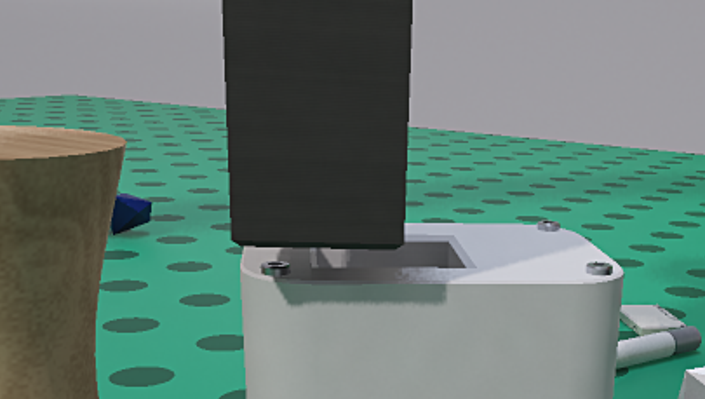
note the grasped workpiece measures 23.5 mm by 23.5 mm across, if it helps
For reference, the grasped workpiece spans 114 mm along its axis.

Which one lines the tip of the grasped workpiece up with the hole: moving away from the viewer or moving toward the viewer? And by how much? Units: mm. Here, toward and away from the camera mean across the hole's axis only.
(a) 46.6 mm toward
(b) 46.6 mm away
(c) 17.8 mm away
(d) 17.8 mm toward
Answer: c
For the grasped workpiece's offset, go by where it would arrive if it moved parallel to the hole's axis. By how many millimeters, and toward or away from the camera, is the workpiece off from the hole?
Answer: 17.8 mm toward the camera.
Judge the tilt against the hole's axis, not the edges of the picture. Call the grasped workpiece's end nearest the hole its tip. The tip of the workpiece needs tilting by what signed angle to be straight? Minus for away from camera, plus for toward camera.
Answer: +4°
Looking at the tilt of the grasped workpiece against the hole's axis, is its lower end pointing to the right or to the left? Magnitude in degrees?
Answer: left, 1°
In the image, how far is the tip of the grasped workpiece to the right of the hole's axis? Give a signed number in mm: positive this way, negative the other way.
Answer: -11.1
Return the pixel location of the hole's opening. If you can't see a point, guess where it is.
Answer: (388, 249)
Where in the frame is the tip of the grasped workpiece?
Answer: (317, 228)
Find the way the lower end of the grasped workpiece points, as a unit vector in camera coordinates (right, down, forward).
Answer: [-0.08, 0.90, 0.42]
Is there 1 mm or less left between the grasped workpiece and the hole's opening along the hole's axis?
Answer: no
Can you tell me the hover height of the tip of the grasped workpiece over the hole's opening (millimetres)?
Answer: 7.0 mm
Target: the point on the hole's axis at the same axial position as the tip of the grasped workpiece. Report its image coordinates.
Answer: (388, 208)
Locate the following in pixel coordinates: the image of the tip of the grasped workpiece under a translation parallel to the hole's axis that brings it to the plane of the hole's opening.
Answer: (318, 274)
